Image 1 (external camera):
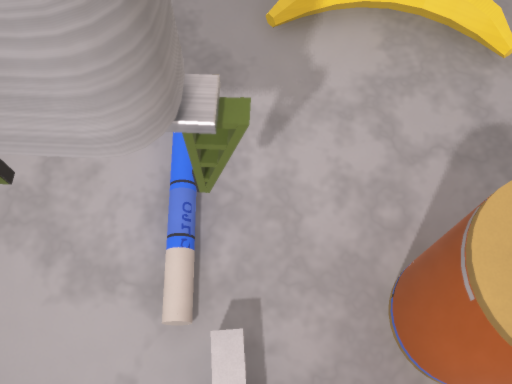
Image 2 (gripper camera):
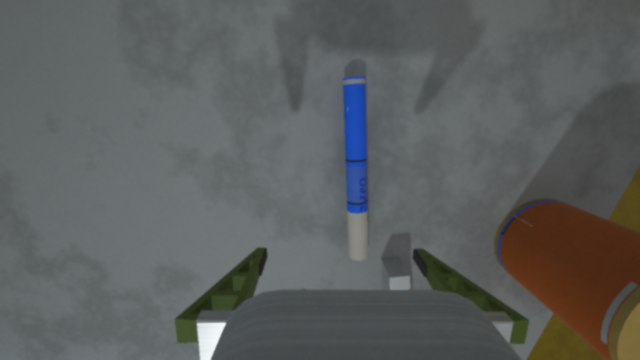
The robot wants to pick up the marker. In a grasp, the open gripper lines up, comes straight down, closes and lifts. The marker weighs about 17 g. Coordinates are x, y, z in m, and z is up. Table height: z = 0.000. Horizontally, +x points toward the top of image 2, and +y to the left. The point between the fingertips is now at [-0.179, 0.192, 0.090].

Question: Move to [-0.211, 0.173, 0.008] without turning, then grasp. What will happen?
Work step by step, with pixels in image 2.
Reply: Open fingertips: [308, 240] and [402, 241]
Their height above the table: 0.008 m
Way in: clear.
The fingers overlap it by 0.008 m from their tips.
Width at the pads: 0.016 m
Once gripped, the pads press on it head-on.
Weight: about 17 g
Center of mass: [356, 173], 0.057 m horizontally from the middle of where it's gripped
The pads can hold that.
Answer: It's held firmly, and lifts cleanly.
